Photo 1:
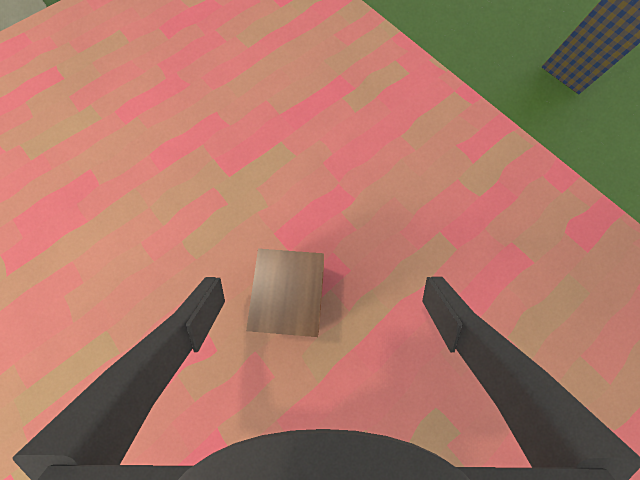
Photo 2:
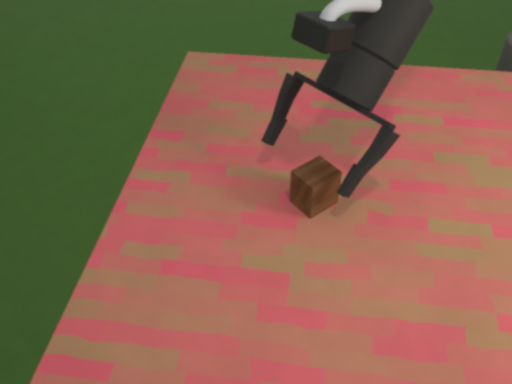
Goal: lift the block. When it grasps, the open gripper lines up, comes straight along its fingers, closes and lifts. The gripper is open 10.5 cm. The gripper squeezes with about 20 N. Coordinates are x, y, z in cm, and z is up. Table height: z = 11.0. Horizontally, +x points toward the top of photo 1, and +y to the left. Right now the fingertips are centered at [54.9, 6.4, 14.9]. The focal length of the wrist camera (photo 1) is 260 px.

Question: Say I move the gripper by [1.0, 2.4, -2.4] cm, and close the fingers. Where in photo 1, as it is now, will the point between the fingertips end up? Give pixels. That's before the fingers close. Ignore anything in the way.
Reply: [285, 276]

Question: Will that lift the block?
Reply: Yes

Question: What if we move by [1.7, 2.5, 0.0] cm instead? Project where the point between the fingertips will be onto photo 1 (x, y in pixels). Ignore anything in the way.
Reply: [277, 257]
